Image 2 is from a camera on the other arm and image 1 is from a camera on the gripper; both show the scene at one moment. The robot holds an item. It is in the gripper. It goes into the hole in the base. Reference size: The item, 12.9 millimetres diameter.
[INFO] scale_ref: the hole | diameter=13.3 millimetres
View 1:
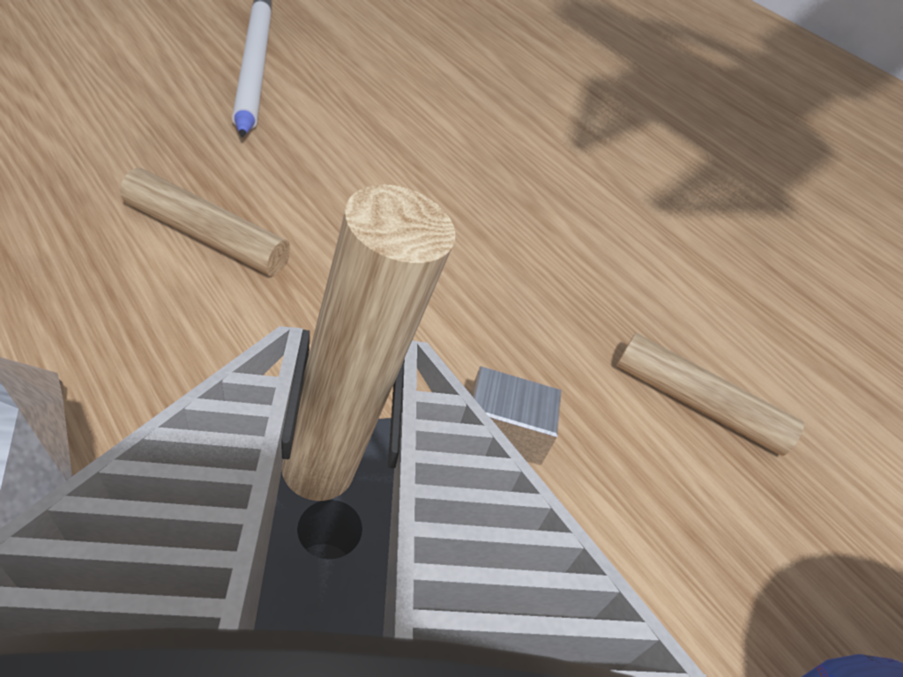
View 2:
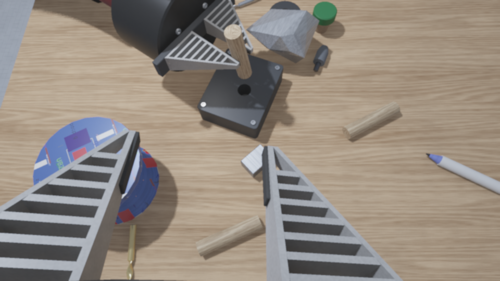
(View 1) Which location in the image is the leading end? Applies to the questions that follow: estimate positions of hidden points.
(318, 467)
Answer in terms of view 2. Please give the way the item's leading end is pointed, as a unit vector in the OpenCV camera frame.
[0.14, 0.31, 0.94]
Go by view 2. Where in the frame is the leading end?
(244, 72)
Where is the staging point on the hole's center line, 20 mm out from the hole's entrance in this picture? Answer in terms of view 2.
(243, 78)
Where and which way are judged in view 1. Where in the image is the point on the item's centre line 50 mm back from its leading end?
(384, 272)
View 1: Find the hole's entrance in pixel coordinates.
(330, 528)
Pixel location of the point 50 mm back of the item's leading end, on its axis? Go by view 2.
(234, 38)
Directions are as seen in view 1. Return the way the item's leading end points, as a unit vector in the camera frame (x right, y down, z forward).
[-0.31, 0.62, 0.72]
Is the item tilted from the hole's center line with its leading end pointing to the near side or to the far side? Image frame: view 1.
Far side
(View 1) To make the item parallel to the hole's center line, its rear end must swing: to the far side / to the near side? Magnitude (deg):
Far side, 3°
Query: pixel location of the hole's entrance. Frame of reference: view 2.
(244, 89)
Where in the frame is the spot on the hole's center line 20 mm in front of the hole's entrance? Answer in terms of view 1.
(339, 477)
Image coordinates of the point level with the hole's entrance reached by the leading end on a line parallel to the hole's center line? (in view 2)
(245, 86)
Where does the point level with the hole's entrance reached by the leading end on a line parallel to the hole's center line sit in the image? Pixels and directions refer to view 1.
(310, 531)
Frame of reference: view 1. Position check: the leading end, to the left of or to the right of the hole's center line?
Left
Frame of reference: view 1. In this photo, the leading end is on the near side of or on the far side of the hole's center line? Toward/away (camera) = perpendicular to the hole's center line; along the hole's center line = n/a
Near side
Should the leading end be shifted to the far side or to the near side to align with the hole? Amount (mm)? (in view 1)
Far side, 1 mm
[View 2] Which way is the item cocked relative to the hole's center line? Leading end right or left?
Right
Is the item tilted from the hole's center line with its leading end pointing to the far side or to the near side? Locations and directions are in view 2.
Far side
